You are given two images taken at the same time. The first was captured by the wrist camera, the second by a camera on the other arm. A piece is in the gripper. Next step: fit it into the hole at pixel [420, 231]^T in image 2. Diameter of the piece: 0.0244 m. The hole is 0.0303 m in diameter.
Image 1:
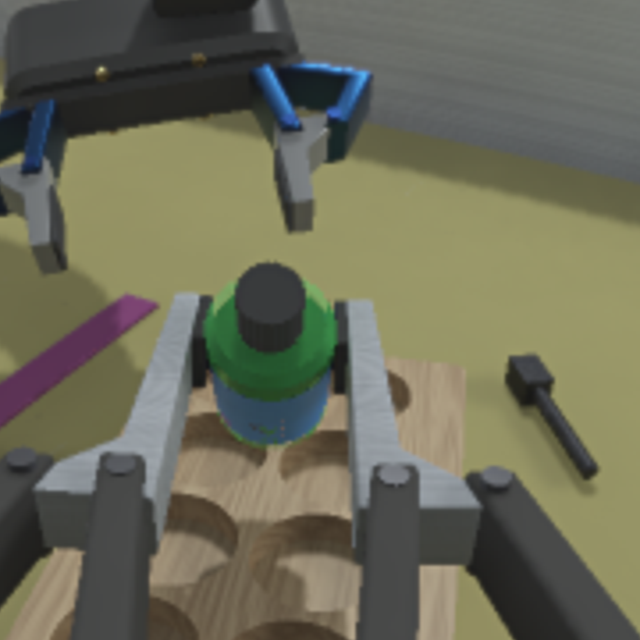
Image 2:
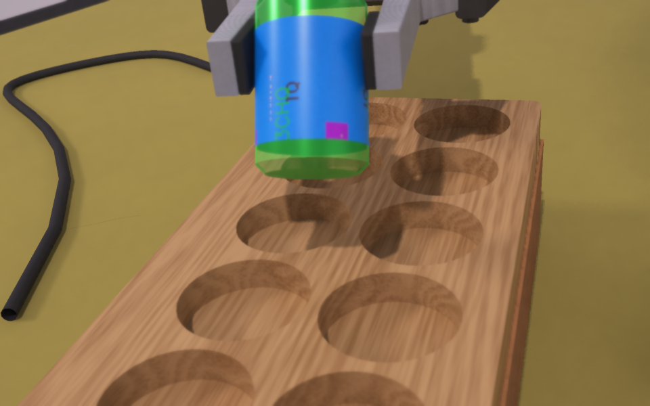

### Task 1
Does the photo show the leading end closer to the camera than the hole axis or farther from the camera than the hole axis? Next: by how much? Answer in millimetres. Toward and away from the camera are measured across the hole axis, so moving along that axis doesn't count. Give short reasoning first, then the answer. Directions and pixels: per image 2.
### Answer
Image 2: leading end at (312, 174), hole at (420, 231)
Image 1: leading end at (271, 400), hole at (170, 536)
Let g be the gap along the axis, d the offset away from image 2's camera, and s the offset to the right in image 2
s ≈ -23.6 mm
In image 2 it looks 13.0 mm out along the axis: 0.85 g + 0.52 d + 0.04 s = 13.0
In image 1 it looks 28.2 mm out along the axis: 0.73 g - 0.69 d + 0.03 s = 28.2
Solving: g = 25.5 mm, d = -14.9 mm
Answer: Closer, 14.9 mm
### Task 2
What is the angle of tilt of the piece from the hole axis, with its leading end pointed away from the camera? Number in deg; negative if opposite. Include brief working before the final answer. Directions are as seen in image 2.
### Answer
If it were straight, the piece would be seen about 63° from end-on
It's seen about 97° from end-on
Its tail end leans 97 - 63 = 34° farther from the camera, so its leading end points closer to the camera
Answer: -34
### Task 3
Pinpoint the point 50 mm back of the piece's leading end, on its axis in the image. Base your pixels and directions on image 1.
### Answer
(270, 293)
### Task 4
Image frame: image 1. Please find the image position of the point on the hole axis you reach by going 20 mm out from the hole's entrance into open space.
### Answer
(165, 467)
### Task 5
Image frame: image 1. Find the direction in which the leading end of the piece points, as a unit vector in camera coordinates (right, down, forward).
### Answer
[-0.04, 0.48, 0.88]
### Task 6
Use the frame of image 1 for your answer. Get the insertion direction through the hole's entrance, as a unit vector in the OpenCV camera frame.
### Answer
[-0.04, 0.89, 0.46]
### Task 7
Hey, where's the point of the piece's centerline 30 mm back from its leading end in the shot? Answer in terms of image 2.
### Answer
(311, 36)
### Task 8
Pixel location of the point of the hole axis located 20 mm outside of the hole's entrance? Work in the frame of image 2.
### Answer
(417, 158)
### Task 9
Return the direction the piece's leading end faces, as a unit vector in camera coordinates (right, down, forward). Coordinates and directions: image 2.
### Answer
[0.01, 1.00, -0.07]
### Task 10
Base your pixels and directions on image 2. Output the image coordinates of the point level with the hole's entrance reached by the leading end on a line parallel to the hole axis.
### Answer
(324, 273)
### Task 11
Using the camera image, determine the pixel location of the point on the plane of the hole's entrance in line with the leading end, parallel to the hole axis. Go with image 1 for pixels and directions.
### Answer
(270, 488)
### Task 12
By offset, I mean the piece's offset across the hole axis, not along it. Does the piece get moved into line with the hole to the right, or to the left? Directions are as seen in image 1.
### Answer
left
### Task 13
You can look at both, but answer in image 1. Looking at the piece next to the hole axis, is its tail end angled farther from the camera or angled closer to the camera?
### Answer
Closer
